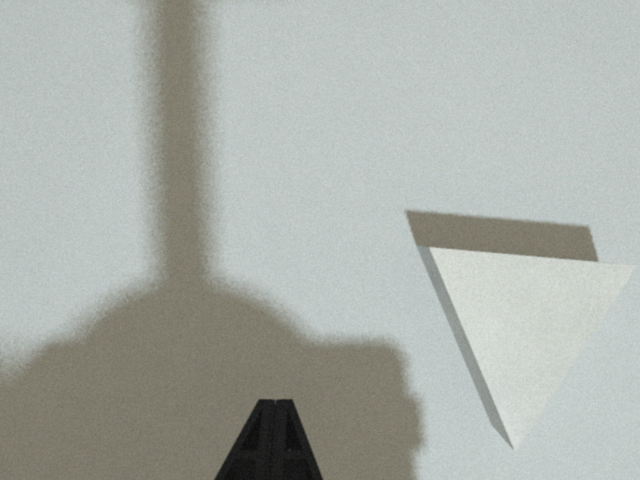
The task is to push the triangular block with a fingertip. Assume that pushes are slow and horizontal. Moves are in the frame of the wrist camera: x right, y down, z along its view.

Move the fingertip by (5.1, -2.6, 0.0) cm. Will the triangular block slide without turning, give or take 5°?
No

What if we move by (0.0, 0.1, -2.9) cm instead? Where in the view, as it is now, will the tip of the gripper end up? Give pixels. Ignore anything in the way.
(265, 477)
